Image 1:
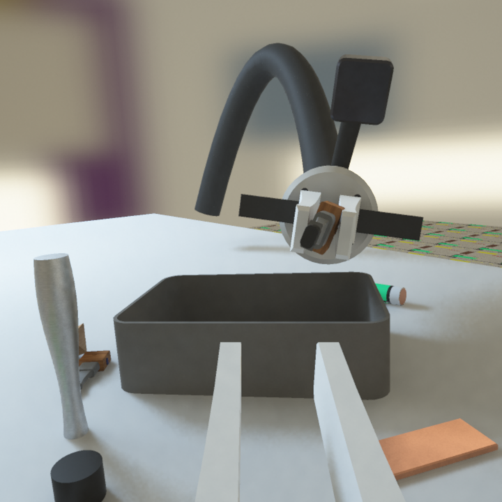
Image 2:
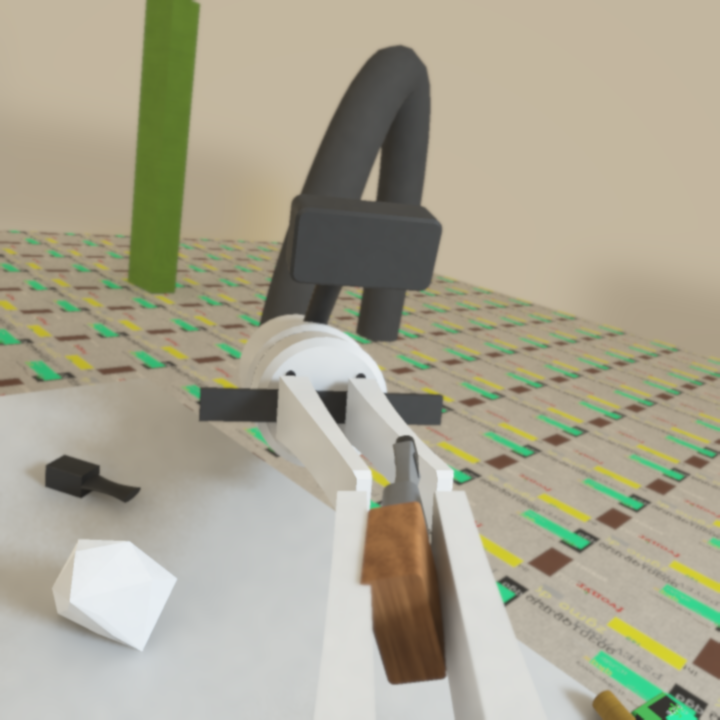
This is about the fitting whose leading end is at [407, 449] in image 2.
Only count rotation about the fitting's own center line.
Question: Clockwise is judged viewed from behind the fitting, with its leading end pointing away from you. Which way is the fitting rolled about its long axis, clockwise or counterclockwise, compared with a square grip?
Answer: Counterclockwise

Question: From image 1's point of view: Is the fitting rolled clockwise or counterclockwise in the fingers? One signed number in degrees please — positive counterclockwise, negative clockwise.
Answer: -14

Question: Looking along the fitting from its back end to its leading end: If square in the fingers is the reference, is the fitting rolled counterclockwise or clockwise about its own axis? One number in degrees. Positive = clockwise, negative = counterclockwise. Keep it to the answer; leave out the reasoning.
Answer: -14
